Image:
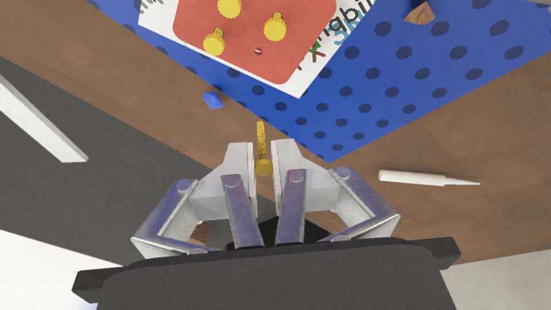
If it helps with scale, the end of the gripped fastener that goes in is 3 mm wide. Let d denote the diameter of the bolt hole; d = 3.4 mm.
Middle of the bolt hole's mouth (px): [258, 51]
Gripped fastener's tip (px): [260, 123]
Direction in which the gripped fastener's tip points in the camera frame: [-0.09, -0.74, 0.67]
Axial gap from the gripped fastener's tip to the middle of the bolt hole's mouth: 11.9 mm
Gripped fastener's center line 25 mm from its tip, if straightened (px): [251, 172]
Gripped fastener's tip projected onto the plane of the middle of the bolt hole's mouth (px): [263, 104]
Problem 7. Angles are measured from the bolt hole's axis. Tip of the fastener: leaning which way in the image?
Left
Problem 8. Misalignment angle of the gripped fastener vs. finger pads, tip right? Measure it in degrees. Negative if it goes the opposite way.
0
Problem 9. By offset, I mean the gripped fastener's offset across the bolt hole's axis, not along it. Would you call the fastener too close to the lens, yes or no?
No
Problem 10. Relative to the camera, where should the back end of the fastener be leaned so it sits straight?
Away from the camera
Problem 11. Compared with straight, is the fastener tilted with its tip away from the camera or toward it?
It's tilted with its tip away from the camera.
